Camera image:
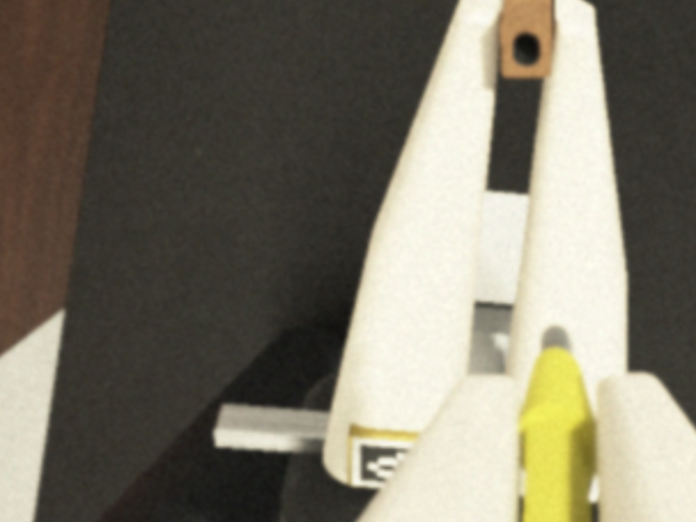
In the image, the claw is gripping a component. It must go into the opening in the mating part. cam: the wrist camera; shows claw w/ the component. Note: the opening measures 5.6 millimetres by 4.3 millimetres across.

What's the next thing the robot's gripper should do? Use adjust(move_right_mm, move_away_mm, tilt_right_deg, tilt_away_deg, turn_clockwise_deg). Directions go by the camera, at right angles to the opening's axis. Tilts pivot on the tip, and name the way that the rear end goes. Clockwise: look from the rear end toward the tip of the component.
adjust(-4.9, -10.6, 0, 8, 22)
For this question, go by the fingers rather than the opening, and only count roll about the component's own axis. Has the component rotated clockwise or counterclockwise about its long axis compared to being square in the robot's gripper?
counterclockwise
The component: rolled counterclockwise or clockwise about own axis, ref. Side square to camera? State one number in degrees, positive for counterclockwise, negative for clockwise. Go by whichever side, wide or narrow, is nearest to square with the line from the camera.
22
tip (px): (557, 341)
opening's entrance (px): (526, 49)
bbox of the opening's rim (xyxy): [513, 33, 539, 65]
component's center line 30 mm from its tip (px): (559, 487)
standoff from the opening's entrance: 64.7 mm
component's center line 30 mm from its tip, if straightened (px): (559, 519)
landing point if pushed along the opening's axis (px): (555, 110)
